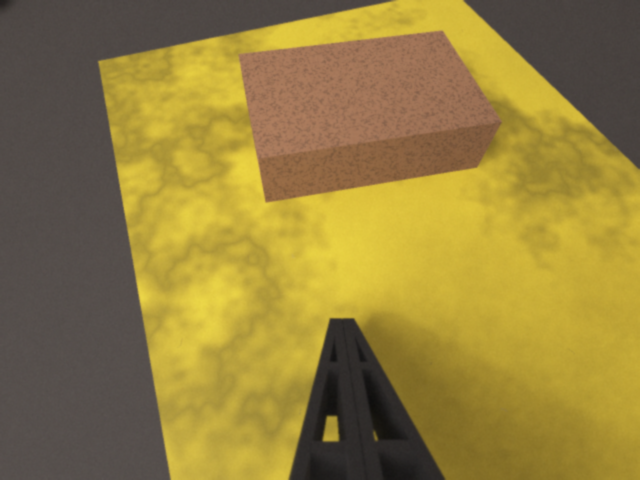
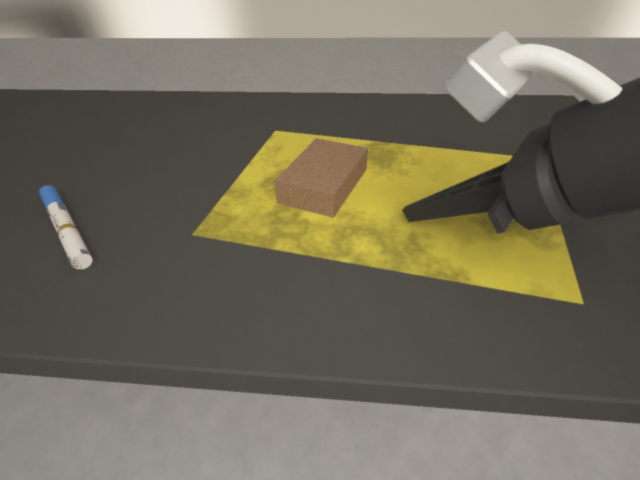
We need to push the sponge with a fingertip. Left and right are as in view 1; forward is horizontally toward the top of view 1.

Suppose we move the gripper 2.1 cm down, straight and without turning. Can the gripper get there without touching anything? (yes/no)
no

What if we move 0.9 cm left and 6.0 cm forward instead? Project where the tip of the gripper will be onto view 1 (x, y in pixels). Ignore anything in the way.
(313, 190)

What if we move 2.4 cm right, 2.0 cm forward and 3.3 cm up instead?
(434, 229)

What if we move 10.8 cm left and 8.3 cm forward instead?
(84, 144)

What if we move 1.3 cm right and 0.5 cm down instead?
(377, 341)

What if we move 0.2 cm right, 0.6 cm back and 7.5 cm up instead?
(386, 224)

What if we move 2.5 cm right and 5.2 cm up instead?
(478, 262)
